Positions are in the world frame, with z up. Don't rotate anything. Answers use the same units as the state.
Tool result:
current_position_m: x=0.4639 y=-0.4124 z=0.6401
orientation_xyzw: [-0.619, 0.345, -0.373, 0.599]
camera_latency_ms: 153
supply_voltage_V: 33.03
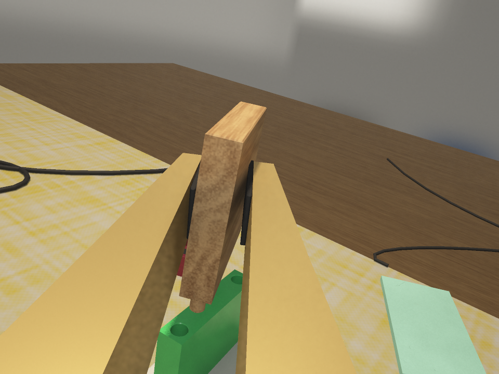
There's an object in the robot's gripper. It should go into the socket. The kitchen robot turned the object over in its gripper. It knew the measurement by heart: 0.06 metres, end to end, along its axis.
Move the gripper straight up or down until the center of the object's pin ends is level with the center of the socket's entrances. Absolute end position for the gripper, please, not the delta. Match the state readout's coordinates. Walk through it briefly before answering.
Now at x=0.4639 y=-0.4124 z=0.6401
Move by x=0.0000 y=0.0000 z=-0.0089
x: 0.4639 + 0.0000 = 0.4639
y: -0.4124 + 0.0000 = -0.4124
z: 0.6401 - 0.0089 = 0.6312
Final answer: x=0.4639 y=-0.4124 z=0.6312
